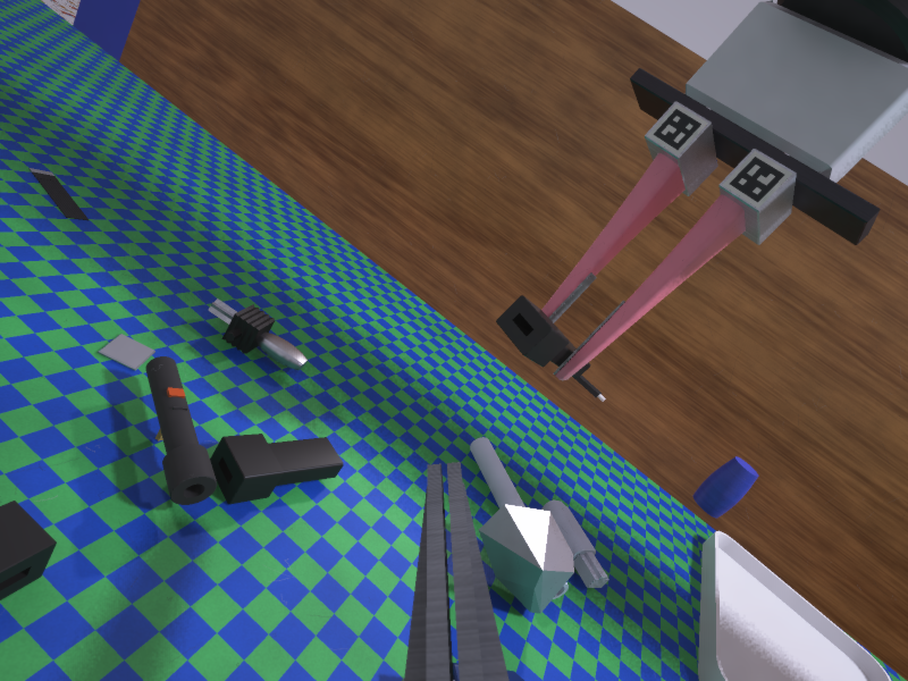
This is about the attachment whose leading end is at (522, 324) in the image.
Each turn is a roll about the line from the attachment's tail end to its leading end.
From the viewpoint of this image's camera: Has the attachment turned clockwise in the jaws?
Yes
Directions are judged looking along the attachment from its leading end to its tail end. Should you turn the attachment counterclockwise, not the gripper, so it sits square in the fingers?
Yes
